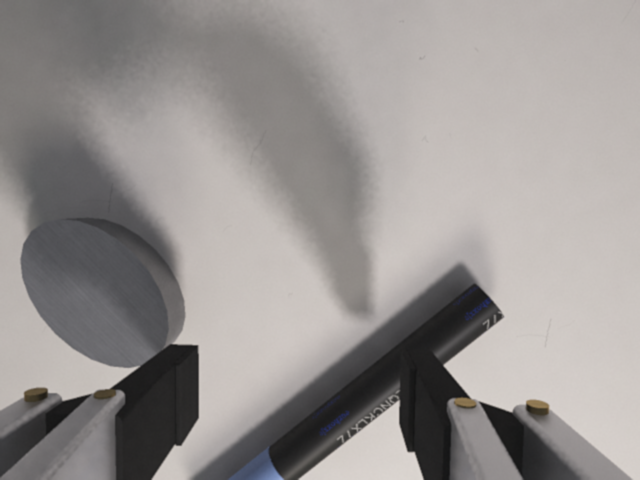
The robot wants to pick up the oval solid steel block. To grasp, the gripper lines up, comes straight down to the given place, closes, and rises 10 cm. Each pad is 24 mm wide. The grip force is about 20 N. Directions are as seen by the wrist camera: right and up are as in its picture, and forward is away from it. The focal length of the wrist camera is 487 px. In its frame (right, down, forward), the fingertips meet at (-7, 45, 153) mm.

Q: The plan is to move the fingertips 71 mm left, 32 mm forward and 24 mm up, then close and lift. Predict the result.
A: It's held firmly, and lifts cleanly.

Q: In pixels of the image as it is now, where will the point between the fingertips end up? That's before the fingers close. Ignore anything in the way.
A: (113, 294)

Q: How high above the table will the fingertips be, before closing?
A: 7 mm
